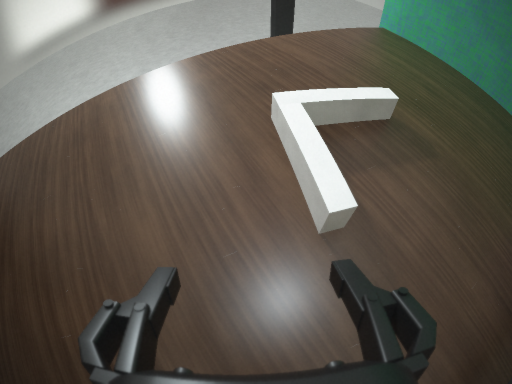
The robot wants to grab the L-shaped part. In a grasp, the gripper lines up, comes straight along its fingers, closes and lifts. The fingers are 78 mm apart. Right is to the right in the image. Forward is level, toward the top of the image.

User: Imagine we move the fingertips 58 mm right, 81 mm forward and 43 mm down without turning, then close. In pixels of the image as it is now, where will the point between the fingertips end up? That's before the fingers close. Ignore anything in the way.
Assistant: (325, 191)

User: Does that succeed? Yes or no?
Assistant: Yes

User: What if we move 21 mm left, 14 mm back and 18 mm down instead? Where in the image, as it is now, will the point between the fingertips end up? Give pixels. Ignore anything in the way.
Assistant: (217, 306)

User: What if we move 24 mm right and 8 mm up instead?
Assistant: (306, 270)
